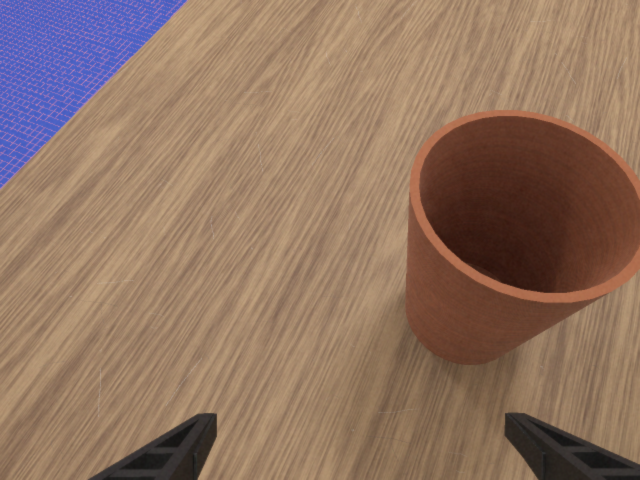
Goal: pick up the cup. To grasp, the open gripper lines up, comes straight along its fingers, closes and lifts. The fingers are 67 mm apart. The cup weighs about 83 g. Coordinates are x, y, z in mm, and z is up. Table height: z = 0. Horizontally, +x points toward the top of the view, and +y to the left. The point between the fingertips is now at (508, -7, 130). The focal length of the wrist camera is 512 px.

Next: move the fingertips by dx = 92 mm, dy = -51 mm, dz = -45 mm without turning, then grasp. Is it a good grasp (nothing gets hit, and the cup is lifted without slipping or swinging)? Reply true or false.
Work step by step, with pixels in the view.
Open fingertips: (386, 212) and (552, 212)
Their height above the table: 85 mm
Way in: clear.
The fingers overlap it by 24 mm from their tips.
Width at the pads: 12 mm
Once gripped, the pads press on it about 10° from head-on.
Weight: about 83 g
Center of mass: (487, 265)
The pads can hold that.
Answer: true
